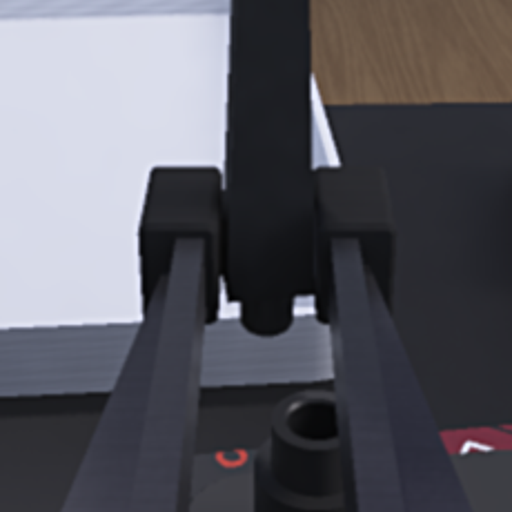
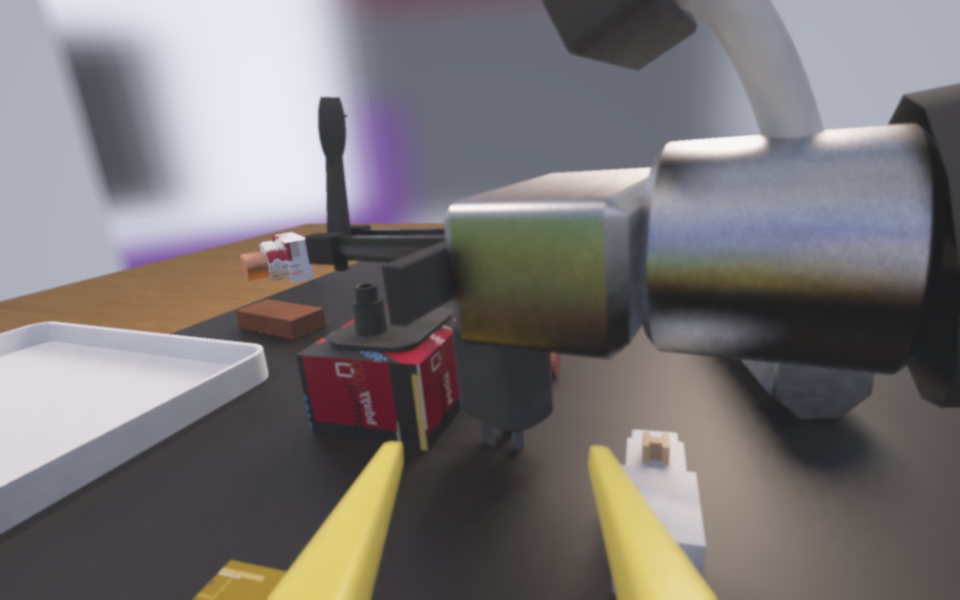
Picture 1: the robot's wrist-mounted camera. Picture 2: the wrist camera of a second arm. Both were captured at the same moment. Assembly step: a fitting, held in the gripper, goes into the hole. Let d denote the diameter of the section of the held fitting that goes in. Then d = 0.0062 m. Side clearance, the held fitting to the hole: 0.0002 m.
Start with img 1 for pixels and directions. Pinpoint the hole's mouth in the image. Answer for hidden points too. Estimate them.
(317, 419)
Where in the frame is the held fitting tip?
(266, 319)
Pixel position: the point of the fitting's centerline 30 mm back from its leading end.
(269, 89)
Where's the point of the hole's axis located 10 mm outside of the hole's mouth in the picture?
(319, 345)
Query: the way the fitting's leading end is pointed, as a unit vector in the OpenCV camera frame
[-0.01, 0.83, 0.56]
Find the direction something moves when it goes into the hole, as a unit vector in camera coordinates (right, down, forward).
[0.00, 0.89, 0.46]
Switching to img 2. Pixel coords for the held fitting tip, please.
(341, 269)
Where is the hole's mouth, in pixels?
(365, 285)
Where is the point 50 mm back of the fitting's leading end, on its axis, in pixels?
(333, 149)
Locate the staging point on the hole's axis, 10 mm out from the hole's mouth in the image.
(361, 263)
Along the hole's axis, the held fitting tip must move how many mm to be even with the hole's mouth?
8.6 mm
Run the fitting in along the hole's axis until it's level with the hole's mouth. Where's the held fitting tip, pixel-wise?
(344, 288)
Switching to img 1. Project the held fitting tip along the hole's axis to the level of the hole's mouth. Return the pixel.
(266, 381)
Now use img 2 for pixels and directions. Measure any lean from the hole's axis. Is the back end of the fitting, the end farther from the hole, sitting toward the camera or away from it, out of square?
Toward the camera
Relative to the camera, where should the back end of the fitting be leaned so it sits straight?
Away from the camera
